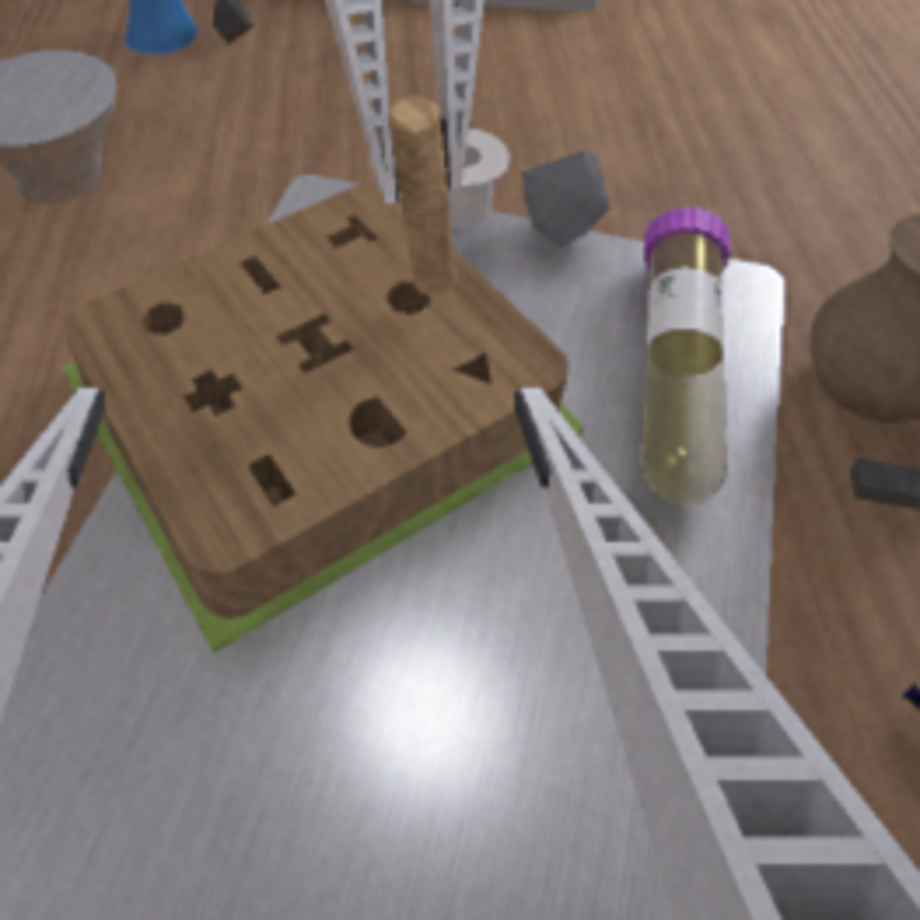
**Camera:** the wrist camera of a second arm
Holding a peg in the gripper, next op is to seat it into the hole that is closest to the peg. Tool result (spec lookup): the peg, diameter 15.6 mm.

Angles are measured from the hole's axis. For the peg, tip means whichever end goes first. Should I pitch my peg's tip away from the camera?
No.

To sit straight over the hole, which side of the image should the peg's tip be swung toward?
Left

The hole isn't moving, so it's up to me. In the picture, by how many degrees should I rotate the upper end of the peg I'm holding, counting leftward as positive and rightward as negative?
-7.0°

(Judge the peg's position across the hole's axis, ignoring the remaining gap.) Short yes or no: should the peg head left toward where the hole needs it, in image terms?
Yes
